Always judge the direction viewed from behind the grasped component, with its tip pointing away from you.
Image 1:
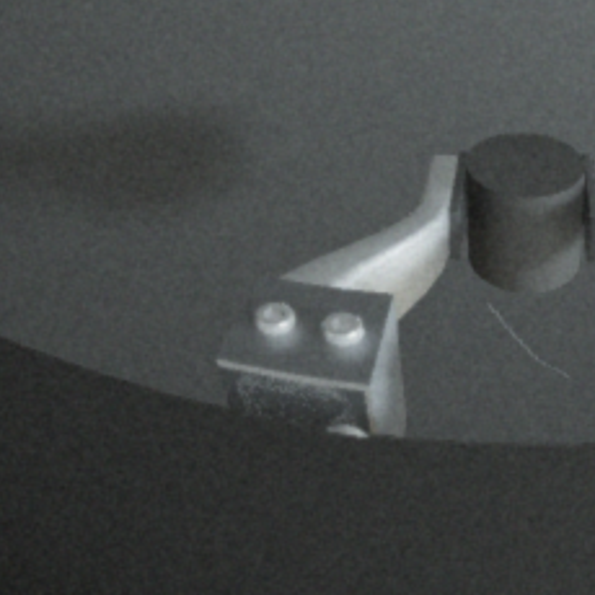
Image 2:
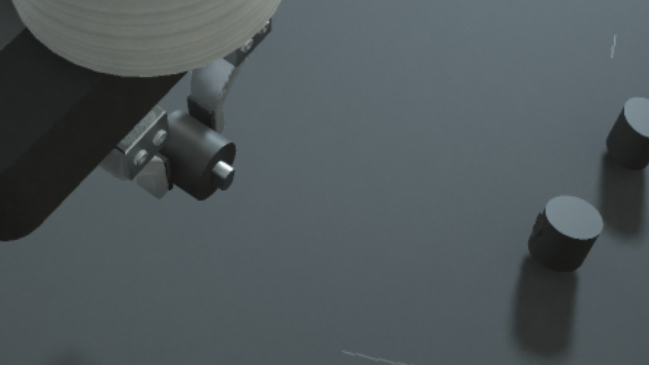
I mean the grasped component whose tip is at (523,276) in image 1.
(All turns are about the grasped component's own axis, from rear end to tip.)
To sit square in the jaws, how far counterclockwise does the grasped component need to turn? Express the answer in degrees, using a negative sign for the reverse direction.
-17
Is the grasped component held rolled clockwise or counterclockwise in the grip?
counterclockwise
